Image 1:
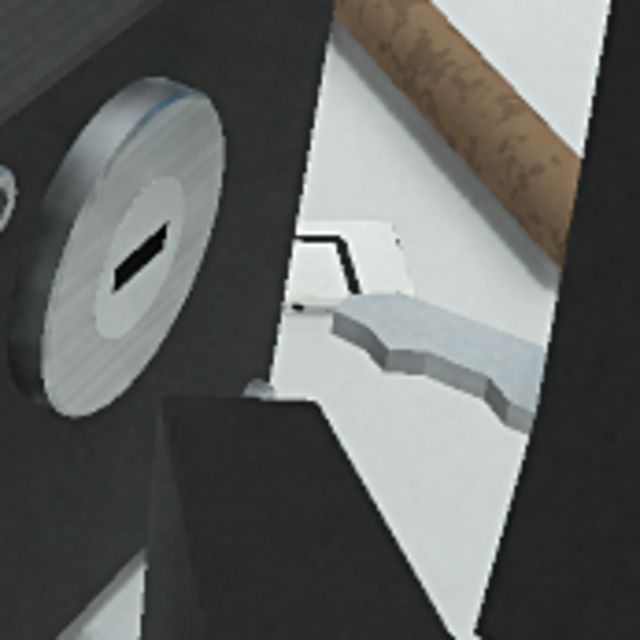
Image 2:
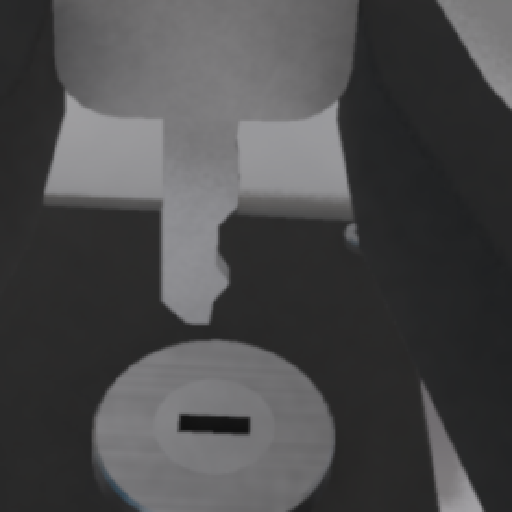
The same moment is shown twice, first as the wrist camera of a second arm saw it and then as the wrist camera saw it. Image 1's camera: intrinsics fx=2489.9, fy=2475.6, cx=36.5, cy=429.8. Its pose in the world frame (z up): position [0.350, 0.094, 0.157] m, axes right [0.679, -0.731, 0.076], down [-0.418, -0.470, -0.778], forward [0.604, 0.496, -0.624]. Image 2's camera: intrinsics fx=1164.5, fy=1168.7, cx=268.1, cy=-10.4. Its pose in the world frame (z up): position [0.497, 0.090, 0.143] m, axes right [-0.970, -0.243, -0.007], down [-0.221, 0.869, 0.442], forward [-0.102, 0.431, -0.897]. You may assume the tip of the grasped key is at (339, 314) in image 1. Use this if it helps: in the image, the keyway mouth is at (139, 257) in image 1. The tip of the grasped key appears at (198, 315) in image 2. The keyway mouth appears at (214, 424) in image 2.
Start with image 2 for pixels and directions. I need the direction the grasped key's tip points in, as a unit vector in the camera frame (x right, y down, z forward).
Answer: [-0.05, 0.89, 0.45]
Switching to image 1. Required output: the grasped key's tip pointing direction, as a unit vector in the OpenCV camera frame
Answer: [-0.85, -0.37, 0.37]
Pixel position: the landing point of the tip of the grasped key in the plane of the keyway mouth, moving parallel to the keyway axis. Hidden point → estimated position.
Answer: (155, 239)
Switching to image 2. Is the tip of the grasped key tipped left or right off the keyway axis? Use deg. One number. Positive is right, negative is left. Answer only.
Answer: 1
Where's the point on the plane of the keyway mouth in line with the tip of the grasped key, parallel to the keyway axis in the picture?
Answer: (193, 427)
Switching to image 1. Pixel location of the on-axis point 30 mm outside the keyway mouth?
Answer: (489, 402)
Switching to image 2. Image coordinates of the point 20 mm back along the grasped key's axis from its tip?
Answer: (202, 161)
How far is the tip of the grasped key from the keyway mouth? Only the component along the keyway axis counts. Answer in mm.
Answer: 16.3 mm
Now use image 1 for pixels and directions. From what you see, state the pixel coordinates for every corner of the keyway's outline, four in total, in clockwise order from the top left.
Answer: (115, 267), (167, 220), (163, 248), (111, 295)
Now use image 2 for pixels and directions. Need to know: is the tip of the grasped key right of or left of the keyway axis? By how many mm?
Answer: 2.3 mm left
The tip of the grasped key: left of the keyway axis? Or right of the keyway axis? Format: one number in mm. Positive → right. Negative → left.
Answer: -2.3
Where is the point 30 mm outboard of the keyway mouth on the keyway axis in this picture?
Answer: (224, 209)
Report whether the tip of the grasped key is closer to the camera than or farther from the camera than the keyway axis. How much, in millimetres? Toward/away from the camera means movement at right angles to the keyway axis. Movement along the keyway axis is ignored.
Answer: 0.4 mm closer
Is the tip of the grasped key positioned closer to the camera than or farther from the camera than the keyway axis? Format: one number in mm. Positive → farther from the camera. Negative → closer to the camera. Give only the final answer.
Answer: -0.4
